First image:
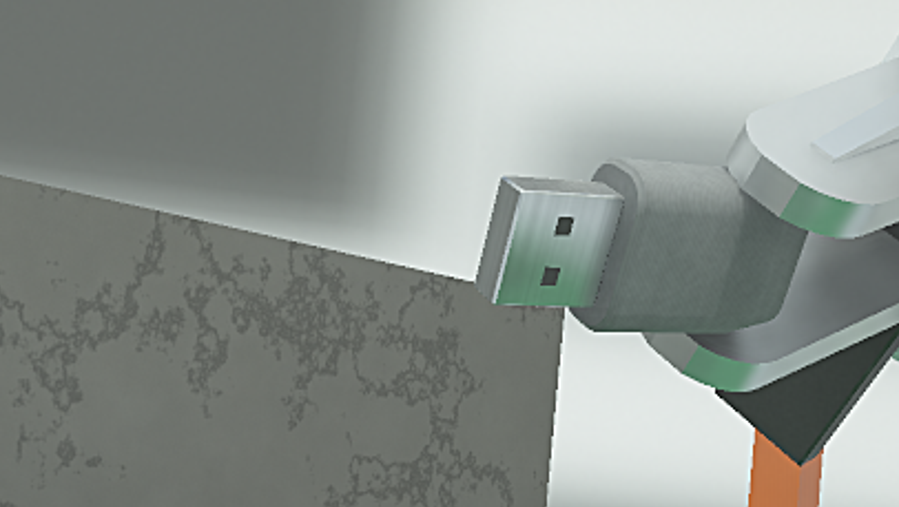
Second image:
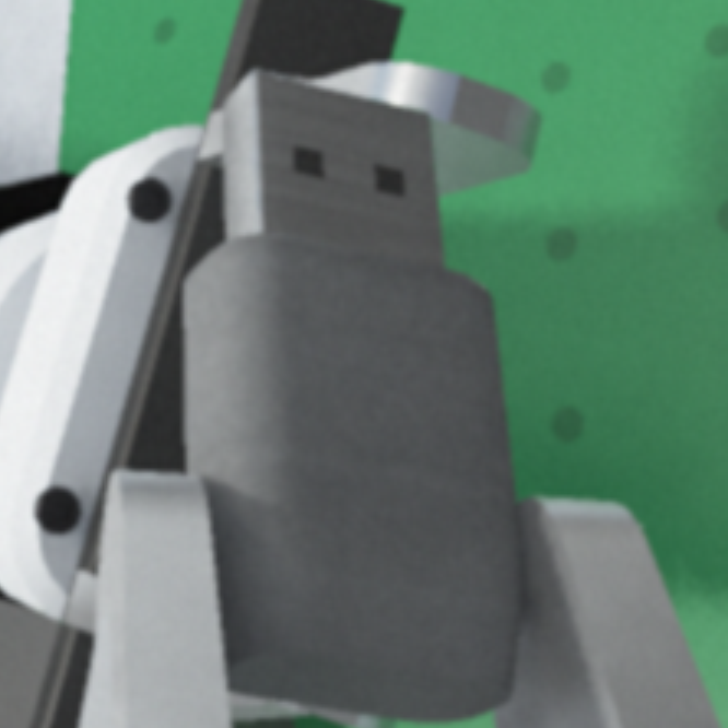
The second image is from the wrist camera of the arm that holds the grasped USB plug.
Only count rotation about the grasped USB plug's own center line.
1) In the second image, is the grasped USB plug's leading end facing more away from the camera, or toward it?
away

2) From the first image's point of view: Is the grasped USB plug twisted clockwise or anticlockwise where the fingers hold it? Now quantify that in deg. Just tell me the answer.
anticlockwise, 17°

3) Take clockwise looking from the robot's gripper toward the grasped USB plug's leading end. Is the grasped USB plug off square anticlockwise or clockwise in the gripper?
clockwise

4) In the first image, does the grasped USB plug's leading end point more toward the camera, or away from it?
toward

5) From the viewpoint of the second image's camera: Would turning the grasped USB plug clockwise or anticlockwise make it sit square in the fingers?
anticlockwise
